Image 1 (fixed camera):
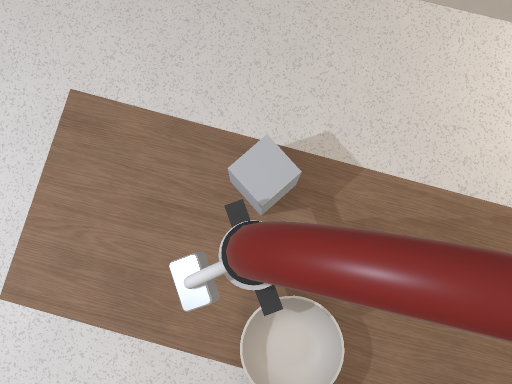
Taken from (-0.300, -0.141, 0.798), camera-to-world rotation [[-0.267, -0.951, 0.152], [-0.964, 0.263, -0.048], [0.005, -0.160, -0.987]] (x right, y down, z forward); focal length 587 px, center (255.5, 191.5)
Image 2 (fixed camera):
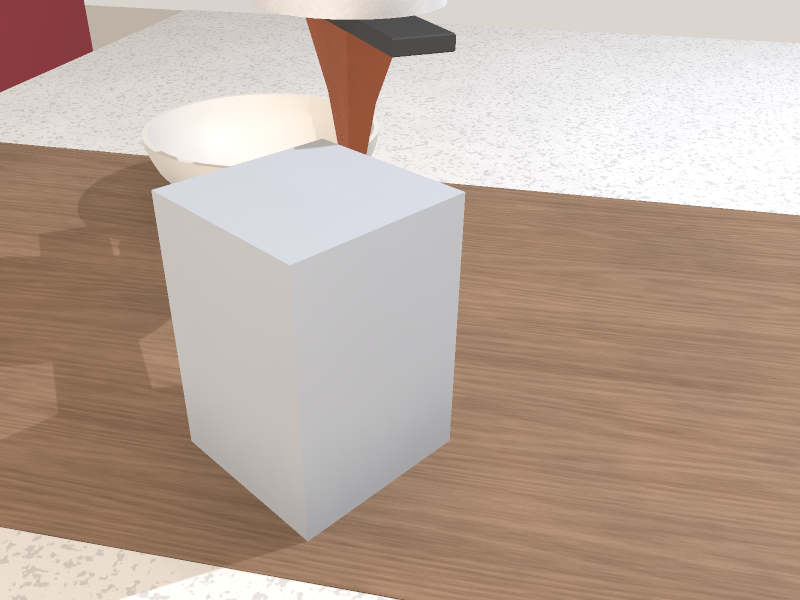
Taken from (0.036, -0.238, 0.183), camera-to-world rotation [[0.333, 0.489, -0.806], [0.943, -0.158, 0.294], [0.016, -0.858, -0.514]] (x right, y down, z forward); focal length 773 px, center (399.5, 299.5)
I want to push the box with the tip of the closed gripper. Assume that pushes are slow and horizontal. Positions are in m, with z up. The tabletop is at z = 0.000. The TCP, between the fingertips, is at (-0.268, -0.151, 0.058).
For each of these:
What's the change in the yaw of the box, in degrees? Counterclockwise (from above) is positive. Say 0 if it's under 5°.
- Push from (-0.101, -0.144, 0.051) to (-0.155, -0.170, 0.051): 18
